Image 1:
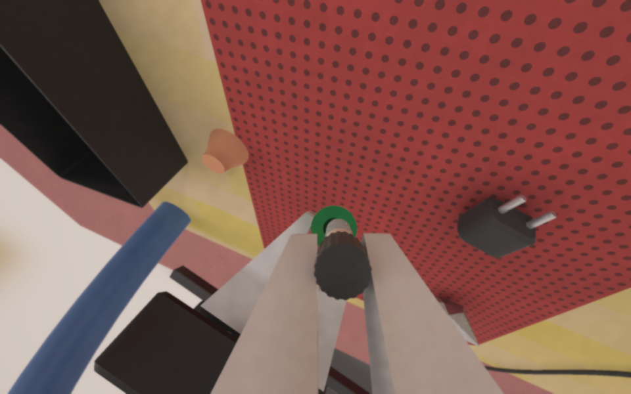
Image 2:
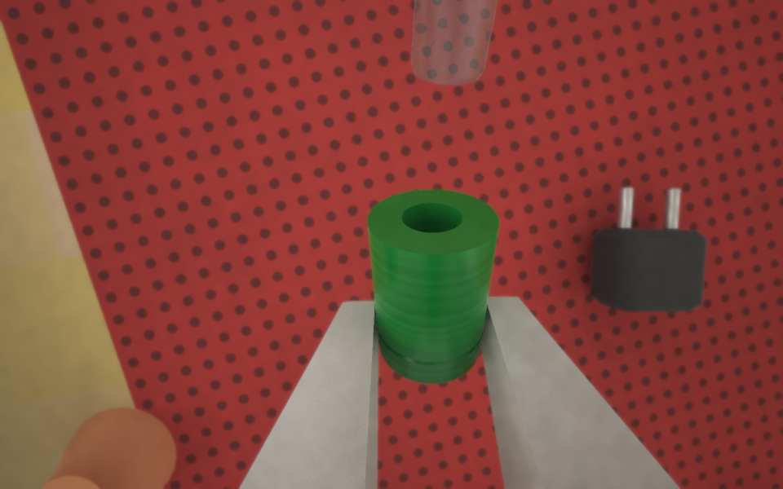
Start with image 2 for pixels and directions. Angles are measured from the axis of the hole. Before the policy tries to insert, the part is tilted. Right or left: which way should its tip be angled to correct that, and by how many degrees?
Right, 5 degrees
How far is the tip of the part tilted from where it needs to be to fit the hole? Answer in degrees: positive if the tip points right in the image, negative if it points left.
-5°
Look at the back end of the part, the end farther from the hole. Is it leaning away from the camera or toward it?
Toward it
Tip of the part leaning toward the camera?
No
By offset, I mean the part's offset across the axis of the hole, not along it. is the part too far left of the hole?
no
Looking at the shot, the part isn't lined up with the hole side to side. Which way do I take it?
Left
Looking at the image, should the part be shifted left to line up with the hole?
Yes
